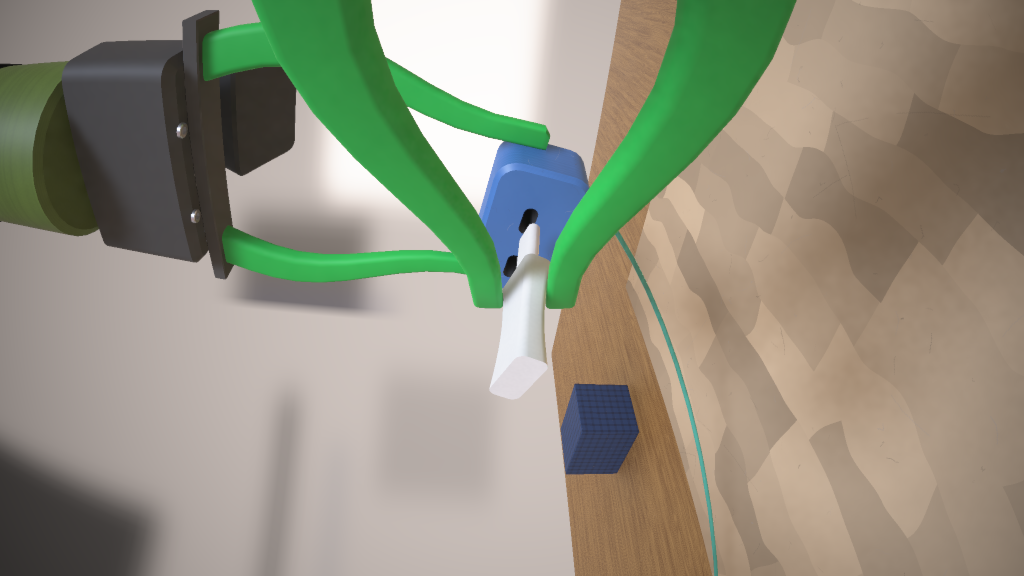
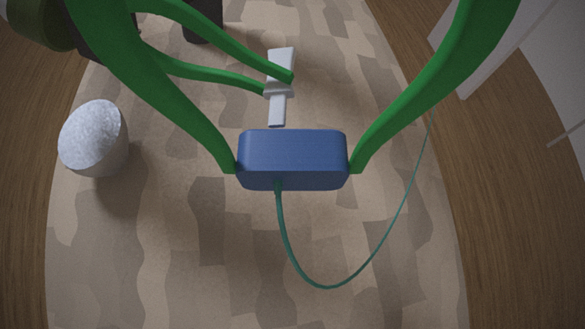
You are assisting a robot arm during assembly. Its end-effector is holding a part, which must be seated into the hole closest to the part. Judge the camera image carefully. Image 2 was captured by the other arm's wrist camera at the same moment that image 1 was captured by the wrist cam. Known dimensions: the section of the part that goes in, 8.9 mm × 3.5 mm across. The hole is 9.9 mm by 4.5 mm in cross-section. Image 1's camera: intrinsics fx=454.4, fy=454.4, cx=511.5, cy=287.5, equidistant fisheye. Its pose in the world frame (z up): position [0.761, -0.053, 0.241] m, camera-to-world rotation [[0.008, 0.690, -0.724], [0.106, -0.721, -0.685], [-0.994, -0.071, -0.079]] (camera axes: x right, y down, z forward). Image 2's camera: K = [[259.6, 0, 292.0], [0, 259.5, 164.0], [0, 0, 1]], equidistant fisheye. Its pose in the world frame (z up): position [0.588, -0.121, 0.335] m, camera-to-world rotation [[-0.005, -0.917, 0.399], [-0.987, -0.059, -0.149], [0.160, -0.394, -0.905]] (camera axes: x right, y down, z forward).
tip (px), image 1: [529, 234]
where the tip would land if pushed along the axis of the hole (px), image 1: [529, 218]
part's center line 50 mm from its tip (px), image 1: [517, 379]
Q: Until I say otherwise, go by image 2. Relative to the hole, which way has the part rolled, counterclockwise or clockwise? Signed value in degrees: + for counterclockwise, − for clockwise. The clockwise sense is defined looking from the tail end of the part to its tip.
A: -10
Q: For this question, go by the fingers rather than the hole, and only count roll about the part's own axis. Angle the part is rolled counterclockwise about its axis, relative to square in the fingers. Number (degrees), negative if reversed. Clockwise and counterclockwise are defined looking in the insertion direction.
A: -26
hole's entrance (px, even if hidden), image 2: [278, 141]
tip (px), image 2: [276, 126]
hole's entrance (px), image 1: [528, 221]
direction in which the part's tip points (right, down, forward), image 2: [-0.03, 0.95, -0.32]
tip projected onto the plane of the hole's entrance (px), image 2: [276, 141]
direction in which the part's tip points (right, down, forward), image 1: [0.08, -0.70, 0.71]
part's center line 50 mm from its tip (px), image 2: [281, 52]
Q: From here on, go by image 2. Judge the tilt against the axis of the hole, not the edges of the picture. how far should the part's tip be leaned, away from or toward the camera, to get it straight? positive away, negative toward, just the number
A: -3°
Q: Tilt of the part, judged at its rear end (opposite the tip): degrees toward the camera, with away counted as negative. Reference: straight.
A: 3°
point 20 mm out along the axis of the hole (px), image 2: [279, 106]
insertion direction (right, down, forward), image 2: [0.00, 0.93, -0.37]
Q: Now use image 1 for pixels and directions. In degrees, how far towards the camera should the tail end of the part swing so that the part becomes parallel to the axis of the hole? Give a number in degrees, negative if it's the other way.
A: 1
